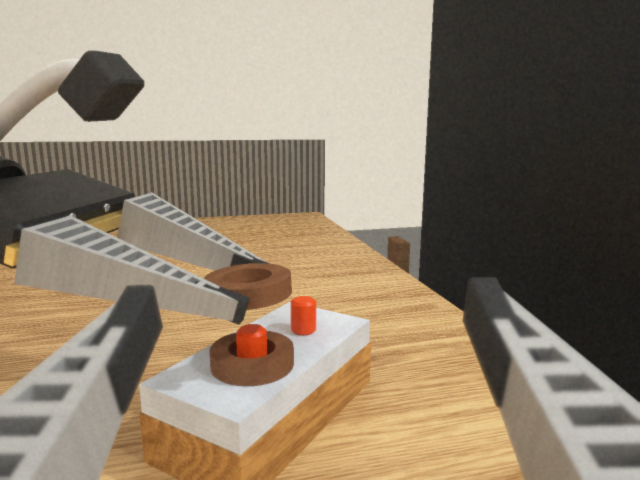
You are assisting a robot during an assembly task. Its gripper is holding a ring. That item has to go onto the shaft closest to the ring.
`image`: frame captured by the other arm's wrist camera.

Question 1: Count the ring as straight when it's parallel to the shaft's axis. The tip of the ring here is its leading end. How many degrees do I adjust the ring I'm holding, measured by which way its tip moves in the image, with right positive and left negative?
-2.8°
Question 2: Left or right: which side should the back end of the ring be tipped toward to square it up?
Right
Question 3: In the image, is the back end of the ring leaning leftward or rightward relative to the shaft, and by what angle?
Leftward, 2.8°
